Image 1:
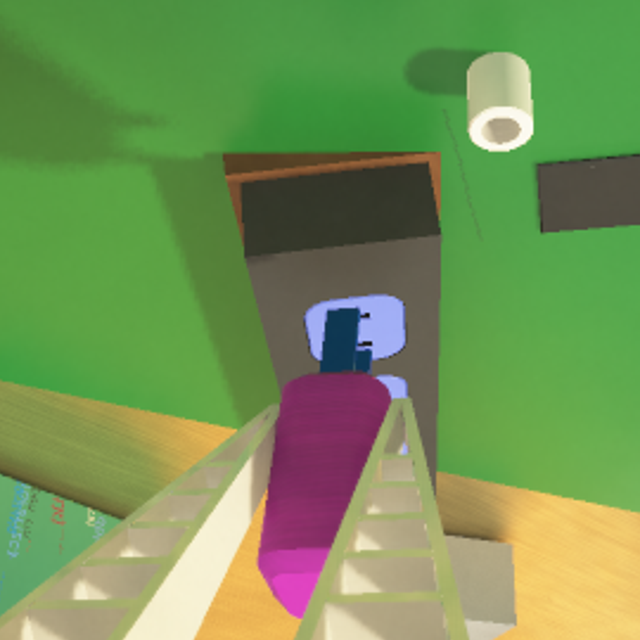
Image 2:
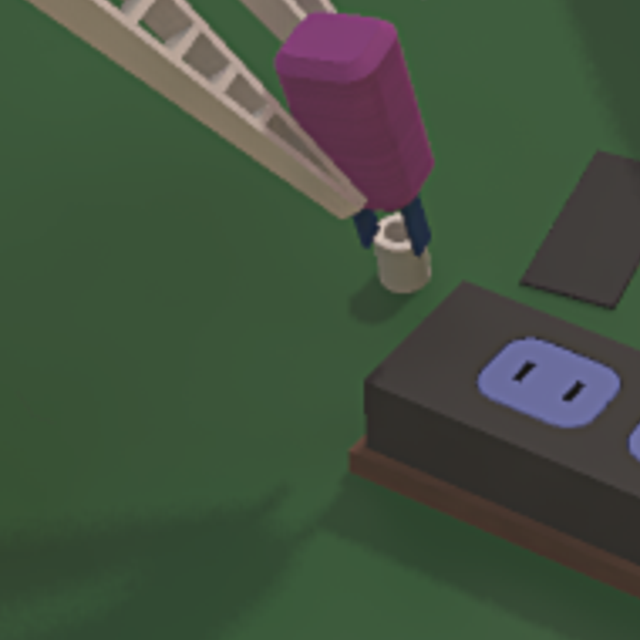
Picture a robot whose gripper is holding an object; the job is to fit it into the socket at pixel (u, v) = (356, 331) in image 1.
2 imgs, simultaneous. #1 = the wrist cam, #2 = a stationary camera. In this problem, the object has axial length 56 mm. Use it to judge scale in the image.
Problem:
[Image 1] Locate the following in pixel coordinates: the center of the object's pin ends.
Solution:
[350, 330]
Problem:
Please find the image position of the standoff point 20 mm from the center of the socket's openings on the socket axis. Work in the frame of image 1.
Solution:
[365, 405]
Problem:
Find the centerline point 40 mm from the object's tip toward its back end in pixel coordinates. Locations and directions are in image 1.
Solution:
[332, 510]
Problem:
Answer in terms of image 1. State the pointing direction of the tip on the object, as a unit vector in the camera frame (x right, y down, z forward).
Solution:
[0.05, -0.79, 0.61]
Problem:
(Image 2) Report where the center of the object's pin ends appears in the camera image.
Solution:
[397, 244]
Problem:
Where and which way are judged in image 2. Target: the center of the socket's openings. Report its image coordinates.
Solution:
[548, 381]
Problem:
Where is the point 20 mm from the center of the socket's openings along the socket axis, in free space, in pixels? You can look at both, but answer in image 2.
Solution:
[550, 311]
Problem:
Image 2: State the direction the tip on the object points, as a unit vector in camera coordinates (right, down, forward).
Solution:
[0.16, 0.62, 0.77]
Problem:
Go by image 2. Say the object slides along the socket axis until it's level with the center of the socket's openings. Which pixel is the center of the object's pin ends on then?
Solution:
[400, 325]
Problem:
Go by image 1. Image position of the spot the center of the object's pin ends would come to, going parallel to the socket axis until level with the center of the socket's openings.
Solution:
[339, 236]
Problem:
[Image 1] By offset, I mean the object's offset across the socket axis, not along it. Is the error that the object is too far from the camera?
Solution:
No
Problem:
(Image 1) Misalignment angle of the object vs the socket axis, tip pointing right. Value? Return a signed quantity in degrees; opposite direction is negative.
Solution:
9.6
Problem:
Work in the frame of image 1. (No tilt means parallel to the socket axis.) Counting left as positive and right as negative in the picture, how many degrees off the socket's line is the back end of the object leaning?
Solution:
9.6°
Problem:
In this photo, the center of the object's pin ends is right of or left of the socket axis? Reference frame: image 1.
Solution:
left
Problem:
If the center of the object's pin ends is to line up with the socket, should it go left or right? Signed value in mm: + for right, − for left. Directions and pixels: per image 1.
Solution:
1.3
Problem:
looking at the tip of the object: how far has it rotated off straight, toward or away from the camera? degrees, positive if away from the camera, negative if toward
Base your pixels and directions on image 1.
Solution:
+8.2°
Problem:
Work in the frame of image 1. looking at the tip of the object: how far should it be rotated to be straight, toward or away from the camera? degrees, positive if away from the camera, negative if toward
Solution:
-8.2°
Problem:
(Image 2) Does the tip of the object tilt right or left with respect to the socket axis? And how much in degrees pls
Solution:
right, 12.0°
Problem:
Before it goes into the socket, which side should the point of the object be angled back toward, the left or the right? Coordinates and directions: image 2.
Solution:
It should be angled back toward the left.
